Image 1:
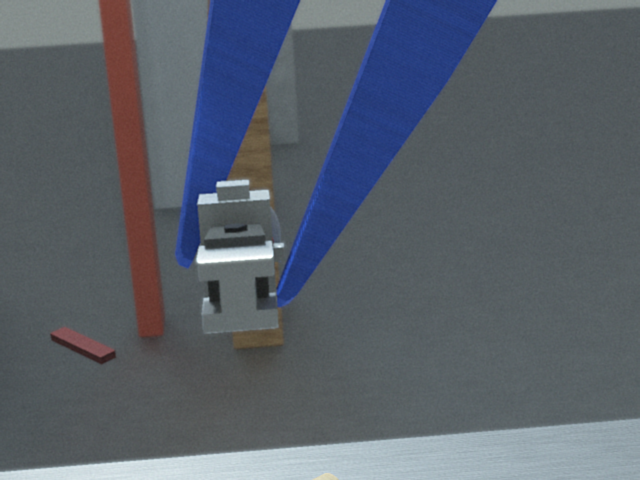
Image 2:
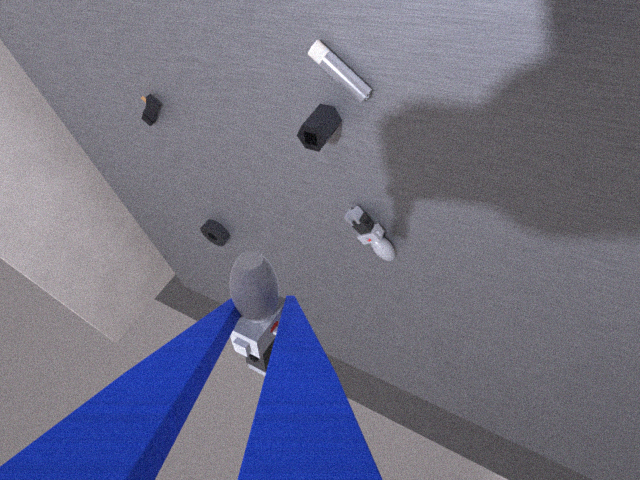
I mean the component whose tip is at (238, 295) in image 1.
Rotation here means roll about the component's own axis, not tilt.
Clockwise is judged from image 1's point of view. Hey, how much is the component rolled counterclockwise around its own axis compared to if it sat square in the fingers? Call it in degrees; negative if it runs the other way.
28.1

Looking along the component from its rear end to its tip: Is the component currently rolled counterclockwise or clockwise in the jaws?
Clockwise

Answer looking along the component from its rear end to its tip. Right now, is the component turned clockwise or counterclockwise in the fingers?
Clockwise
